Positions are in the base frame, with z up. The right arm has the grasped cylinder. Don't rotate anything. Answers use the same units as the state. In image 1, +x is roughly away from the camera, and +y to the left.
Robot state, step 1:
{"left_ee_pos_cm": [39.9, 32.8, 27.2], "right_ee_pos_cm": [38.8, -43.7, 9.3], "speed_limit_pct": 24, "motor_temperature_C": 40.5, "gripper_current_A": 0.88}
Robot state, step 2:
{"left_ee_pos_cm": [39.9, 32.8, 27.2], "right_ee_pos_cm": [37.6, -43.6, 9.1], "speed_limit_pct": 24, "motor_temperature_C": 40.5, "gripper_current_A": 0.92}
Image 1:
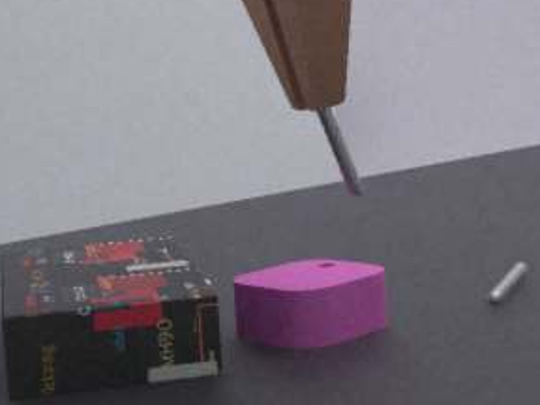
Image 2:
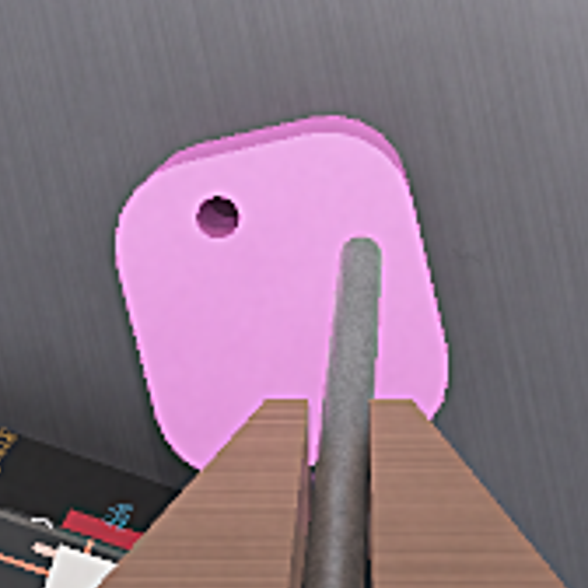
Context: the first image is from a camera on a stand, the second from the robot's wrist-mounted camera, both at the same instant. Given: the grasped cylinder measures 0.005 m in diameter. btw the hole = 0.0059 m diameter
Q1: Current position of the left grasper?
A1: [39.9, 32.8, 27.2]

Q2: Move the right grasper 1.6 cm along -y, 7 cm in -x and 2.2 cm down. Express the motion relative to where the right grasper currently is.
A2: [-7.0, -1.6, -2.2]
